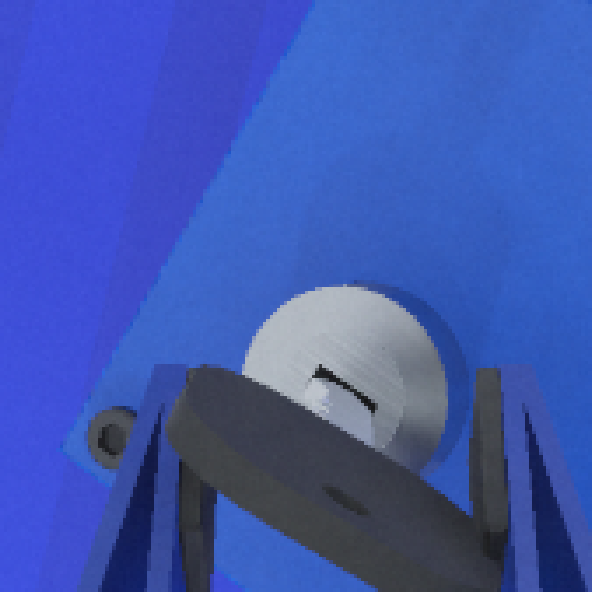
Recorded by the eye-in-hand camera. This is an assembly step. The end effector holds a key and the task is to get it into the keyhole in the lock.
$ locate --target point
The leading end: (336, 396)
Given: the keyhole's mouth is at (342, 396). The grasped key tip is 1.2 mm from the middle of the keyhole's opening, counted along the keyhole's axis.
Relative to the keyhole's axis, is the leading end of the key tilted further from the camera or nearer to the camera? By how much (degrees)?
17 deg further
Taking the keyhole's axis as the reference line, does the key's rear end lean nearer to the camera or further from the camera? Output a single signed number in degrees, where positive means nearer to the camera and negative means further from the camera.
17
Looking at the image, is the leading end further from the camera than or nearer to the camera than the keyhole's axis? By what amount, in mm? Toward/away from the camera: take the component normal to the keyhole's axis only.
0 mm
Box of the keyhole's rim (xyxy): [305, 363, 379, 429]
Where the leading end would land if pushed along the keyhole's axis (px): (341, 395)
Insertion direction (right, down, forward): [0.34, -0.08, 0.94]
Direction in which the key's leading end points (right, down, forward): [0.00, -0.18, 0.98]
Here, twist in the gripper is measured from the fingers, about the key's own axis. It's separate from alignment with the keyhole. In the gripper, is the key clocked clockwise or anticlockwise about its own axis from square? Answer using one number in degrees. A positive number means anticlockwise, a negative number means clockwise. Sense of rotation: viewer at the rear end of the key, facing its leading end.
-32
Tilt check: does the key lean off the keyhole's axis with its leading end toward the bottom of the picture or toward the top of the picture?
Up
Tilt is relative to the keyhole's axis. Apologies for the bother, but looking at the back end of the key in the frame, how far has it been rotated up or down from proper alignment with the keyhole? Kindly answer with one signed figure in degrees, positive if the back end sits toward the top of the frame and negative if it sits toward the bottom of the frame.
-12°
